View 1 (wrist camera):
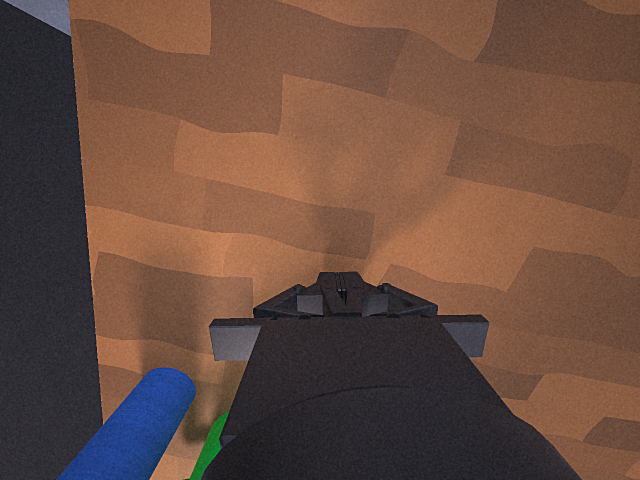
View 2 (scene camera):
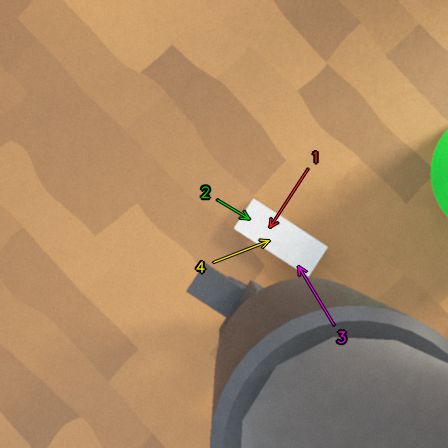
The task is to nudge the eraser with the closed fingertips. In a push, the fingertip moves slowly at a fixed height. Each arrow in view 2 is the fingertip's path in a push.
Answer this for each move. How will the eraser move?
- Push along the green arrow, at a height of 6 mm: It slides along with almost no turn.
